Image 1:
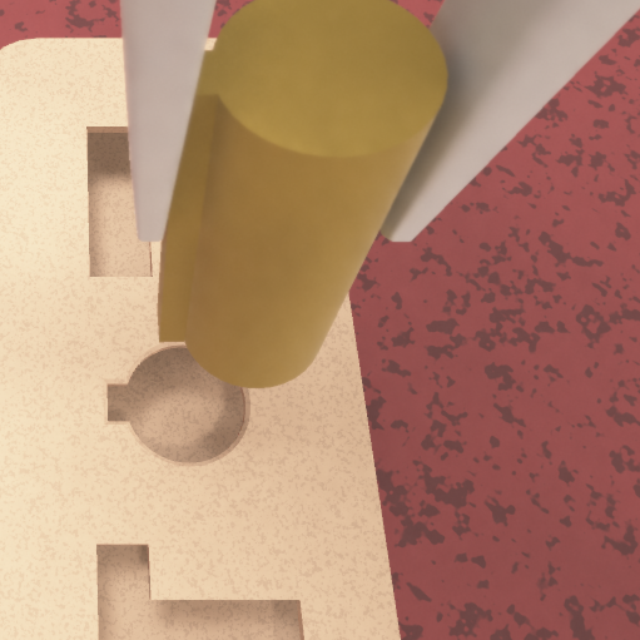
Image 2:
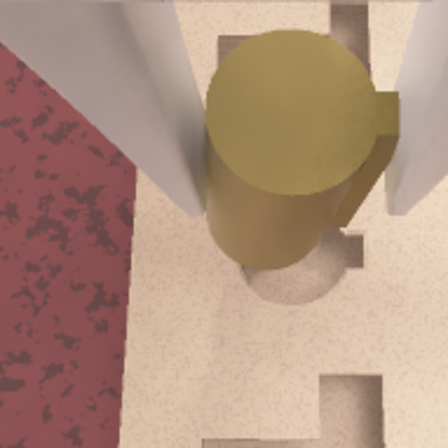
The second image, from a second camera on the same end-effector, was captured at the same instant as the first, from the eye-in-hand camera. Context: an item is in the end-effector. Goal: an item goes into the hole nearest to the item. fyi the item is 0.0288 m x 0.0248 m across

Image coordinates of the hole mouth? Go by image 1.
(186, 401)
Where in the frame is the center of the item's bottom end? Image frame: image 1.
(250, 322)
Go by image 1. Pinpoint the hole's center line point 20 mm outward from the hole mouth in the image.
(201, 376)
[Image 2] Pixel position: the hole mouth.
(293, 250)
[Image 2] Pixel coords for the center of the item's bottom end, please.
(266, 210)
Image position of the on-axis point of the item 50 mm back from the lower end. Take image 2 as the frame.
(284, 139)
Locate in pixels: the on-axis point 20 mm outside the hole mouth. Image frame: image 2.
(293, 224)
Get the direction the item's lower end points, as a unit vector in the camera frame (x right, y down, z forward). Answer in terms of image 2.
[-0.06, 0.28, 0.96]
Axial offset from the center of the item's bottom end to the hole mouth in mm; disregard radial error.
41.2 mm
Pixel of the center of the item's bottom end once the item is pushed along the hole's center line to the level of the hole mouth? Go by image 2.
(271, 265)
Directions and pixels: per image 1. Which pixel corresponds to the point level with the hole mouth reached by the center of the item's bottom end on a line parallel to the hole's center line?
(209, 384)
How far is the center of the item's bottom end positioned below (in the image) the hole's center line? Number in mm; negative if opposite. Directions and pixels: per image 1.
-4.0
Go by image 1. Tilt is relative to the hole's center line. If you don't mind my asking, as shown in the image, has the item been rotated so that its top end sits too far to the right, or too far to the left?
Its top end sits 5° too far to the left.
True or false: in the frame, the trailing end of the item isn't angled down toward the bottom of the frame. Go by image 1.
True
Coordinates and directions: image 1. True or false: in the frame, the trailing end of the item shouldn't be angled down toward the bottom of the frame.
False
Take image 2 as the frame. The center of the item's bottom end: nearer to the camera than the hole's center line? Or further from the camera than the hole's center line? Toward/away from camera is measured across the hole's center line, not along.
nearer
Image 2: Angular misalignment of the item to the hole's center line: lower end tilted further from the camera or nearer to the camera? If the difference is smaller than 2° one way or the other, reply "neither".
further
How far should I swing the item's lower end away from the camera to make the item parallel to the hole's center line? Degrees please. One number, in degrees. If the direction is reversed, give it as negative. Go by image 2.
-7
